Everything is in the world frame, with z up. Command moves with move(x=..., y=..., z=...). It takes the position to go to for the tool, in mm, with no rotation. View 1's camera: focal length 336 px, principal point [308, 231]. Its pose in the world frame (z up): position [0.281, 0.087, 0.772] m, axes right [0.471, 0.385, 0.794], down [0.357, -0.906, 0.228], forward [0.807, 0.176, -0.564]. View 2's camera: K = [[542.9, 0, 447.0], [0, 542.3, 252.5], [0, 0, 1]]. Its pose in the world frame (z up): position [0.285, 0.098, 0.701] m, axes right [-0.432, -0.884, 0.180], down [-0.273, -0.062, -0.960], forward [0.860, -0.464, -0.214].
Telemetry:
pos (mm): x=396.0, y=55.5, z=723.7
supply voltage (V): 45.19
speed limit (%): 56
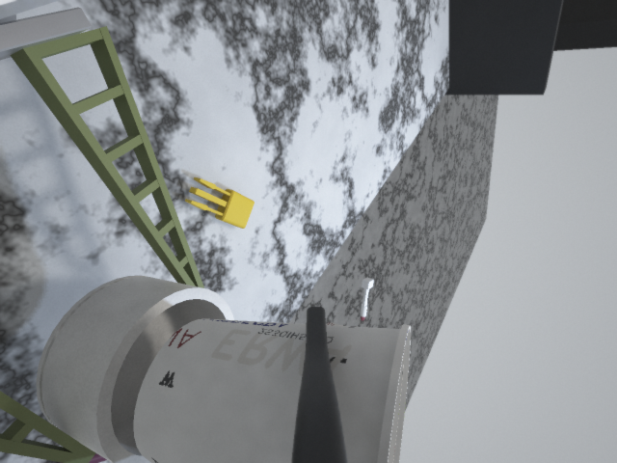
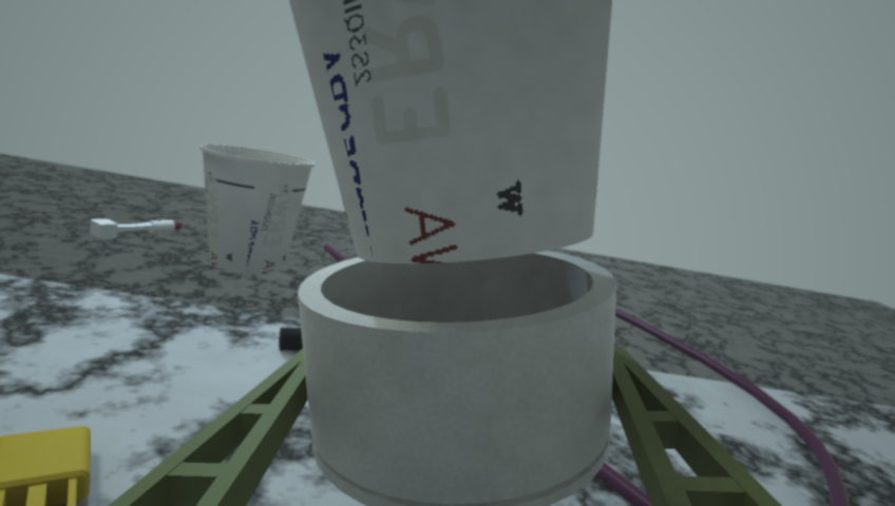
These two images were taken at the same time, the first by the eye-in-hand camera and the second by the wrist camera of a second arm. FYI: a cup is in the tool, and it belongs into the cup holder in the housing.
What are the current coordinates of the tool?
x=396.0, y=55.5, z=723.7

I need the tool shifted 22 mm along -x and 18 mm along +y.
move(x=374.0, y=73.5, z=723.7)

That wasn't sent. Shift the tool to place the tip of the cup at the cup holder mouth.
move(x=399.1, y=56.3, z=714.9)
